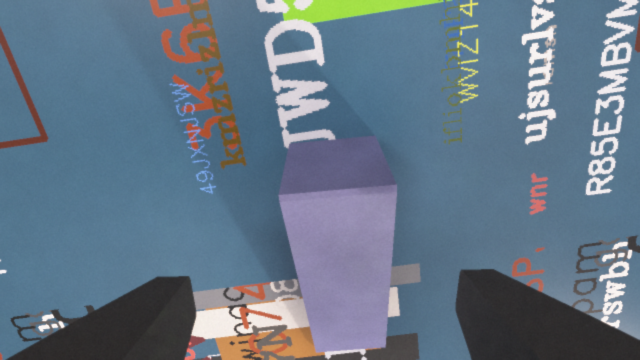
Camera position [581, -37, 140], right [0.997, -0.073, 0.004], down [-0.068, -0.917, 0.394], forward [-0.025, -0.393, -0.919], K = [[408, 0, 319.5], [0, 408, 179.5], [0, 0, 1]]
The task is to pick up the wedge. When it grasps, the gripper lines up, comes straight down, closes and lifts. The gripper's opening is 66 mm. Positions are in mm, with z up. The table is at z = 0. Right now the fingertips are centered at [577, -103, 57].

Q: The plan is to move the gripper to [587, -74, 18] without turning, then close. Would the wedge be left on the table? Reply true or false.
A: false

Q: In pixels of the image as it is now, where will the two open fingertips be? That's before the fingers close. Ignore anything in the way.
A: [240, 135] and [454, 130]

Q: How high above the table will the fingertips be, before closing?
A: 18 mm
